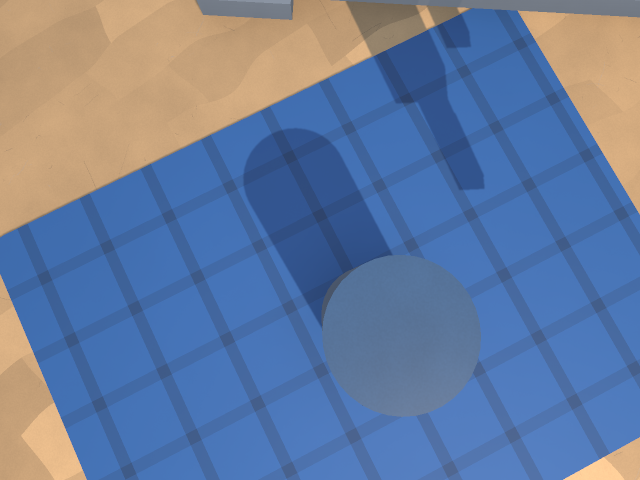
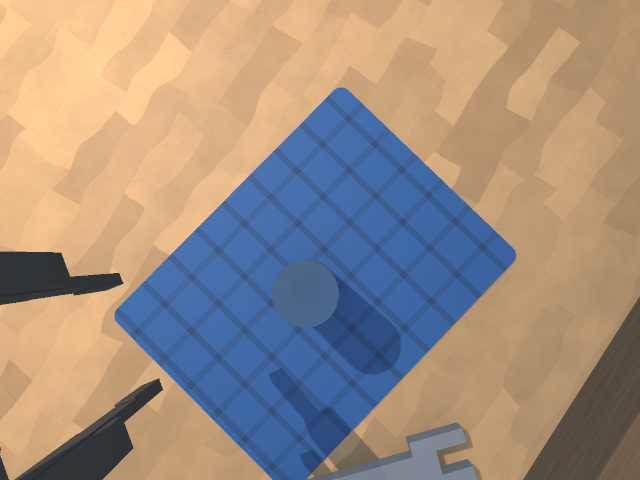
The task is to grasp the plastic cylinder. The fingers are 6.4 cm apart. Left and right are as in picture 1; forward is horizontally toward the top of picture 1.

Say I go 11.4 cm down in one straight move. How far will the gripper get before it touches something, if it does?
All the way
